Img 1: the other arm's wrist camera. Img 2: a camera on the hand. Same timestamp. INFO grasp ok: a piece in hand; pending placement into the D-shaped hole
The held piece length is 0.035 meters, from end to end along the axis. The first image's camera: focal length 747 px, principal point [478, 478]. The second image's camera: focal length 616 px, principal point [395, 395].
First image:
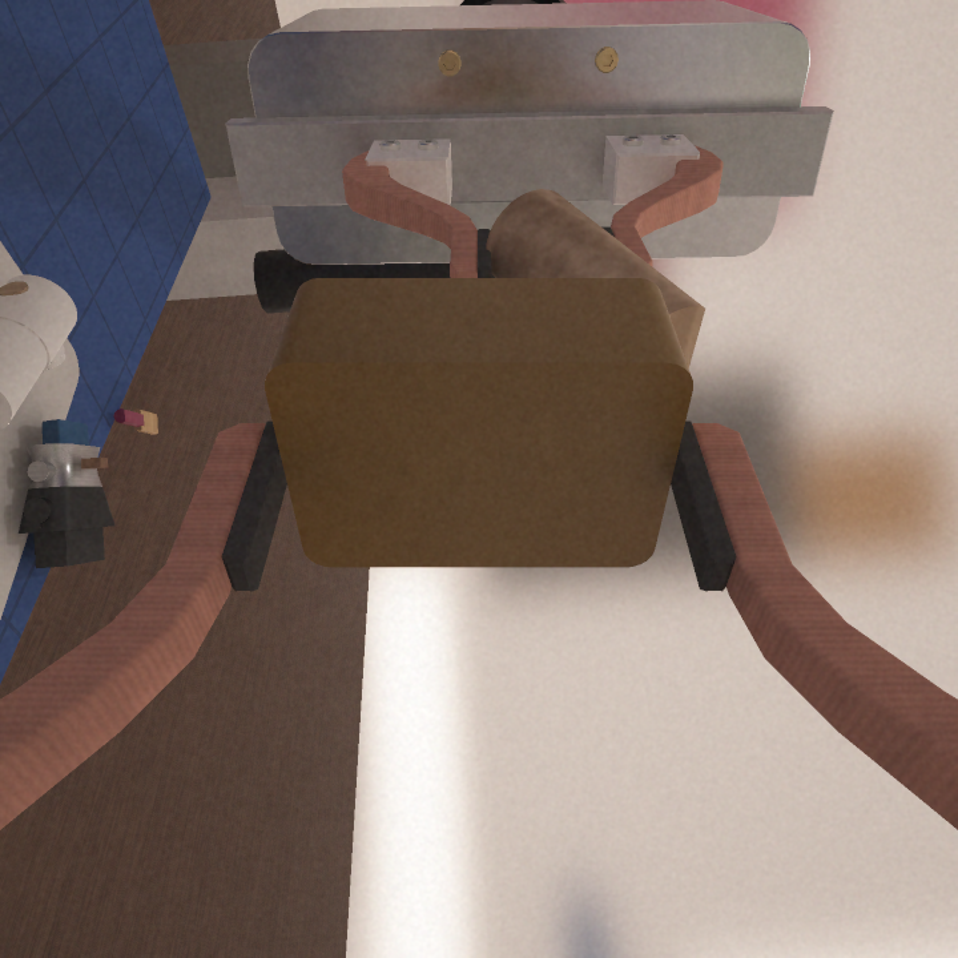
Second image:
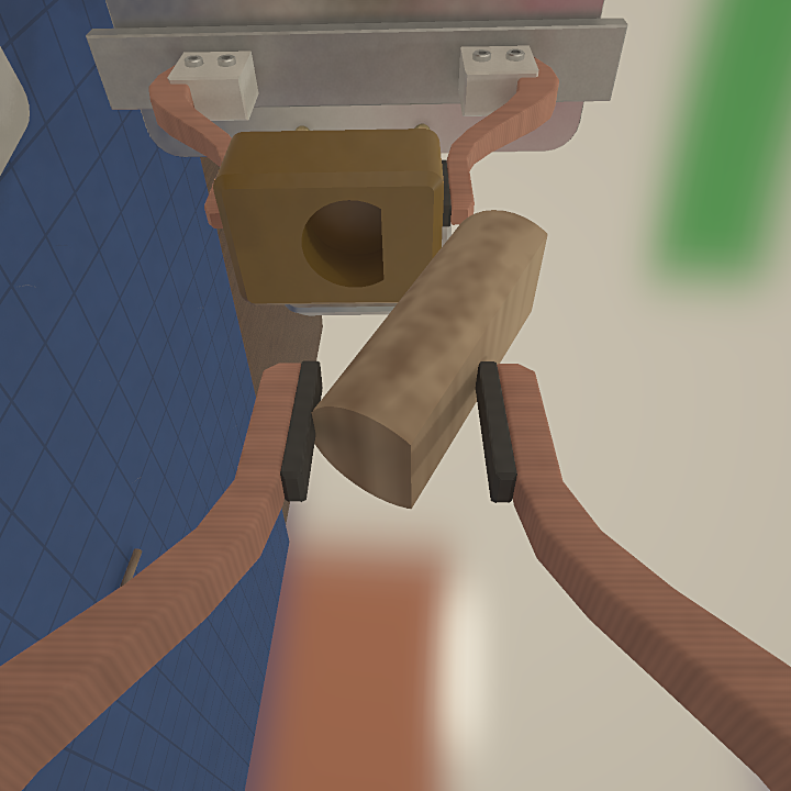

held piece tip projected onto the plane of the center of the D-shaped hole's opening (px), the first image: [695, 445]
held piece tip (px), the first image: [667, 359]
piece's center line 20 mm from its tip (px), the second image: [437, 364]
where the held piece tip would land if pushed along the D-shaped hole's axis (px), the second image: [493, 195]
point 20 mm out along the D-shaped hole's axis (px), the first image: [503, 292]
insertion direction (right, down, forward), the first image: [0.00, 0.68, -0.73]
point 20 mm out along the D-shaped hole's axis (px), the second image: [345, 326]
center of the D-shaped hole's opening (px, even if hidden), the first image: [508, 382]
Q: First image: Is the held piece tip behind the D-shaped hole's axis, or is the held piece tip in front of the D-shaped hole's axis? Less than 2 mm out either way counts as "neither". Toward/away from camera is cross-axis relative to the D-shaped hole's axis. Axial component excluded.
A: behind
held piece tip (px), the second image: [506, 264]
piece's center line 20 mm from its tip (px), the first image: [582, 285]
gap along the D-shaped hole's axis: 18 mm
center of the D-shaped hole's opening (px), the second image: [352, 246]
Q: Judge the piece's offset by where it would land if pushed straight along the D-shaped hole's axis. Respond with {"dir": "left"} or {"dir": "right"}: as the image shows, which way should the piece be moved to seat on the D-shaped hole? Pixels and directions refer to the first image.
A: {"dir": "left"}
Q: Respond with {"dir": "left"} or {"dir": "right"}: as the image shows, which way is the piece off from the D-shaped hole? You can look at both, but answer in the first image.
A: {"dir": "right"}
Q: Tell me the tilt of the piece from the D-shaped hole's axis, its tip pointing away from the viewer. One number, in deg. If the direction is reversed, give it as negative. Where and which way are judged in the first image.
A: +14
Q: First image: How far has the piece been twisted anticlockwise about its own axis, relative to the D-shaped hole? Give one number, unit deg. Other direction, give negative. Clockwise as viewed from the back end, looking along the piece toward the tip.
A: -1
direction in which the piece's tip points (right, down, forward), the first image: [0.49, 0.65, -0.57]
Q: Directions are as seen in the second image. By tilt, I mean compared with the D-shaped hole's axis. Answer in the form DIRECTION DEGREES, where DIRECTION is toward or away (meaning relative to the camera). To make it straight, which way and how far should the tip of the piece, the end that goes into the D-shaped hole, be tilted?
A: away 4
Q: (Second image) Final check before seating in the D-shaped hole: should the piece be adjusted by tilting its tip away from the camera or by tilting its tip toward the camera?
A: It should be adjusted by tilting its tip 4° away from the camera.
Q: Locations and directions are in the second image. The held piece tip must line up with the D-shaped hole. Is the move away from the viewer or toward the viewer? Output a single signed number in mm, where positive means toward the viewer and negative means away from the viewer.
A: -8
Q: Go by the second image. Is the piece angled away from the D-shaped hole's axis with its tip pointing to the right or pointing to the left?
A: right
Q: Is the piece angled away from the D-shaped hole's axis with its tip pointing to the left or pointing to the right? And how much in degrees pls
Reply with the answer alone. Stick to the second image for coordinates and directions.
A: 30° right
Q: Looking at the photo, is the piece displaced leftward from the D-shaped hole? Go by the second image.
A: No
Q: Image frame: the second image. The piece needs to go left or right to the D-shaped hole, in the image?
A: Left
